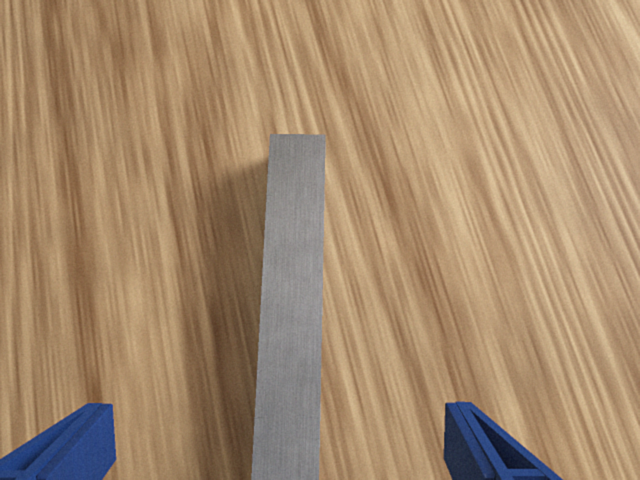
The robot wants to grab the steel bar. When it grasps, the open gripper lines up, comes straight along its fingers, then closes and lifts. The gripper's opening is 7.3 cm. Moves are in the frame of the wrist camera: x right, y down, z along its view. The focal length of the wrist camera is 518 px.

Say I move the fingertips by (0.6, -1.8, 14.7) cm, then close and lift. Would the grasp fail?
No.

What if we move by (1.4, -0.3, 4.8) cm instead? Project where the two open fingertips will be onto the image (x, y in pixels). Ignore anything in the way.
(220, 364) and (452, 363)

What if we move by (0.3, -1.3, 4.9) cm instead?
(187, 334) and (417, 333)

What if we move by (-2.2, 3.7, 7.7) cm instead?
(137, 453) and (333, 452)
